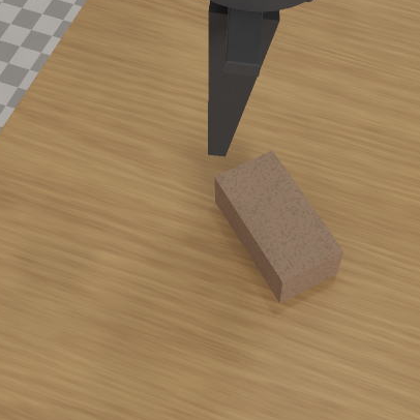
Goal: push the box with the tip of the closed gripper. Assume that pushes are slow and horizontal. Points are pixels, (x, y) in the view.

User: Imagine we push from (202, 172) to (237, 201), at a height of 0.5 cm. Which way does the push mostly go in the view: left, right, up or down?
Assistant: right

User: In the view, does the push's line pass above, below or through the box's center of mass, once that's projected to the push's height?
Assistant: Through it

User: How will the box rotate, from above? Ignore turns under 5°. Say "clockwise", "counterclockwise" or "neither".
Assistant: neither
